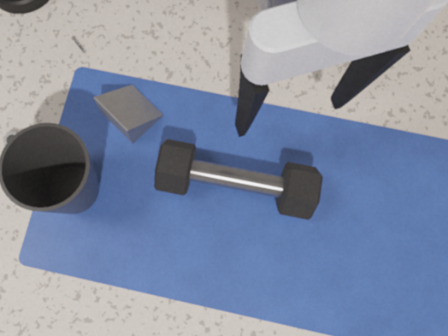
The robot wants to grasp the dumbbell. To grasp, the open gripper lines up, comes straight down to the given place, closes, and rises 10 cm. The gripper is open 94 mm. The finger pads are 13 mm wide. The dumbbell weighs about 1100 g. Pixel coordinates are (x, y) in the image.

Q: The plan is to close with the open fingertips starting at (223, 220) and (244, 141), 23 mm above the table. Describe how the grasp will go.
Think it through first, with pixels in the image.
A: Way in: clear.
The fingers overlap it by 16 mm from their tips.
Width at the pads: 24 mm
Once gripped, the pads press on it head-on.
Weight: about 1100 g
Center of mass: (236, 178), 2 mm horizontally from the middle of where it's gripped
The pads can hold that.
Answer: It's held firmly, and lifts cleanly.
